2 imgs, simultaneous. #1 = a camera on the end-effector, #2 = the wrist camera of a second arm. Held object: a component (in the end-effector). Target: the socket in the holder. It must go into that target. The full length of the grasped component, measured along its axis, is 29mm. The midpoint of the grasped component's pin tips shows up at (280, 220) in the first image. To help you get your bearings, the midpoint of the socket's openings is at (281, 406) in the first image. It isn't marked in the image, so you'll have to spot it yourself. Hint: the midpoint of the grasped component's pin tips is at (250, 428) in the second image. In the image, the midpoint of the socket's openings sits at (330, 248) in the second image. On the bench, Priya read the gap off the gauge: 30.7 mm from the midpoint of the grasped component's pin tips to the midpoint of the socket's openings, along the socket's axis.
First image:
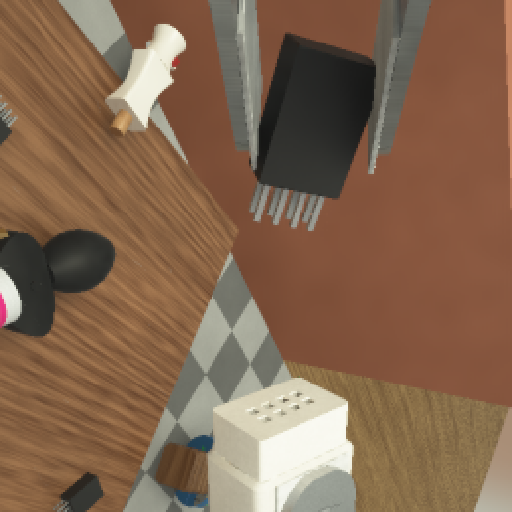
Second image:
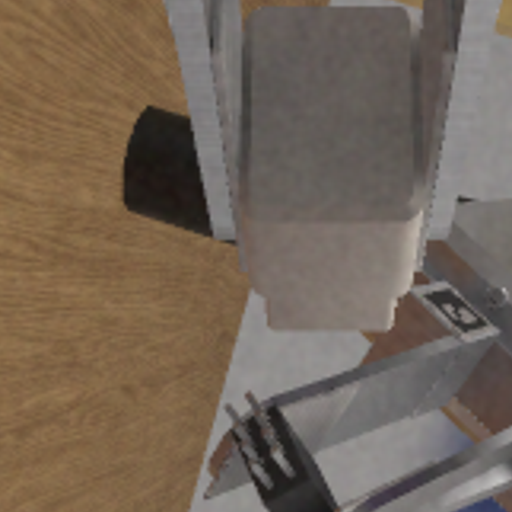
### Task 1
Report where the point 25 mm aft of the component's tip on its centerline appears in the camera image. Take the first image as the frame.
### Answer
(326, 80)

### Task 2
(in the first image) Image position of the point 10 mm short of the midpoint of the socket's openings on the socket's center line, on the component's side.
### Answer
(282, 356)

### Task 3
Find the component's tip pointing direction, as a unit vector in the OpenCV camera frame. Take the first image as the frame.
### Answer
[-0.31, 0.76, 0.57]

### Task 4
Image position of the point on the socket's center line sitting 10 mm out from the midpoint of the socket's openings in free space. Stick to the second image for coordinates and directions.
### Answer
(329, 293)

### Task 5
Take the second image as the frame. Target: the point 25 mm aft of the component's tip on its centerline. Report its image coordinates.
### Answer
(306, 503)

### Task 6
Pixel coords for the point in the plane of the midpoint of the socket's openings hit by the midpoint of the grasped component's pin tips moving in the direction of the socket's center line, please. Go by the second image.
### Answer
(232, 317)

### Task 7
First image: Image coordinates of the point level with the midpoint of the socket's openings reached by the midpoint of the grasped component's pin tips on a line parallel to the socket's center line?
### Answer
(279, 371)

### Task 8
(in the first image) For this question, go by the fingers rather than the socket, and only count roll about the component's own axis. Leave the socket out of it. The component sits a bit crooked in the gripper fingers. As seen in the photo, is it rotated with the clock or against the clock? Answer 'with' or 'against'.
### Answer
against

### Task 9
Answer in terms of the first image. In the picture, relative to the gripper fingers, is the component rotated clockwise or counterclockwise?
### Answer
It's rotated counterclockwise.

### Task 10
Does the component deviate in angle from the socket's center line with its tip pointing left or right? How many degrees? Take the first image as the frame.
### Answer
left, 16°

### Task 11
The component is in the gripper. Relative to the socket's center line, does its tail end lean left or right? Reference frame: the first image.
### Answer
right

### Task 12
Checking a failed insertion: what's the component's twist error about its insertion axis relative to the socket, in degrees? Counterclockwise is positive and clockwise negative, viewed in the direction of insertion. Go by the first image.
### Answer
-24°

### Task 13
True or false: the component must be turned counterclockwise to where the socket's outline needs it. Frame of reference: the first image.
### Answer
True

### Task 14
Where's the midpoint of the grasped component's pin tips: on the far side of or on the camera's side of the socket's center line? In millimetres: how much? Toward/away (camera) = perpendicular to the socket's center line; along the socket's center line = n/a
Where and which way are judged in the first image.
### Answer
far side, 14 mm

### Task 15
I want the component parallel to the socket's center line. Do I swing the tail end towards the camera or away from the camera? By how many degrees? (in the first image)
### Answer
away, 10°

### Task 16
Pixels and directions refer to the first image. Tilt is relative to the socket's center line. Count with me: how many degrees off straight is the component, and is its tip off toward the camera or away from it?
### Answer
10 degrees, away from the camera.

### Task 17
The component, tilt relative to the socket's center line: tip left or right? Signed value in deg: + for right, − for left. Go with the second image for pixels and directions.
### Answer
-18

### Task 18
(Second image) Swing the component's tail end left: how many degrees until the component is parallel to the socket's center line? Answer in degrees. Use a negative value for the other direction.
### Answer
18
